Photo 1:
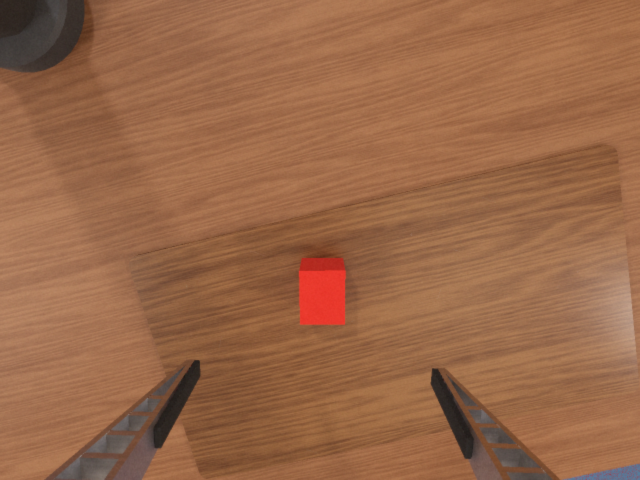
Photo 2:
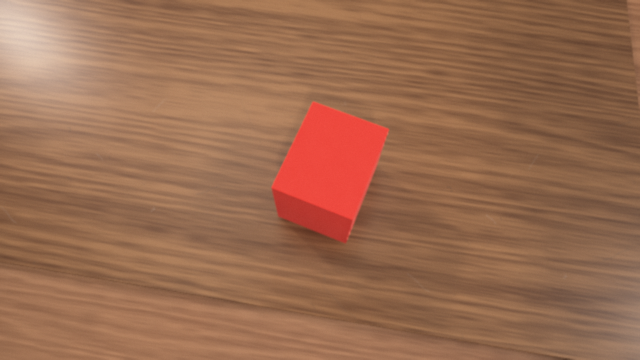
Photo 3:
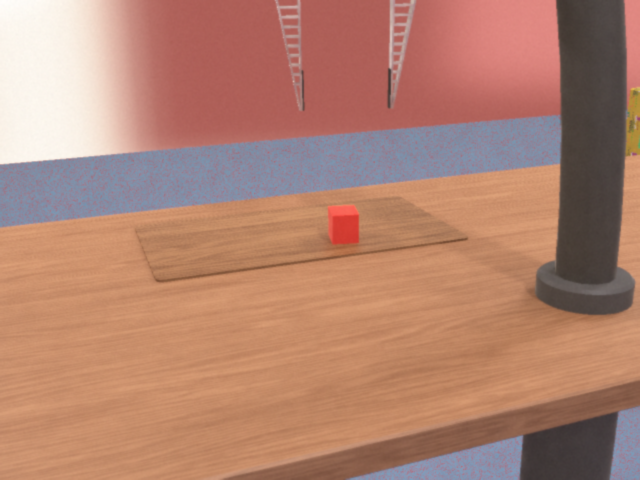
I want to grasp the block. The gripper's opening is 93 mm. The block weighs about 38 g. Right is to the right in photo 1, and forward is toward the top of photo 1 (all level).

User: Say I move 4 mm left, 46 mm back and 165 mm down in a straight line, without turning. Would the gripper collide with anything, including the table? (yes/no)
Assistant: yes
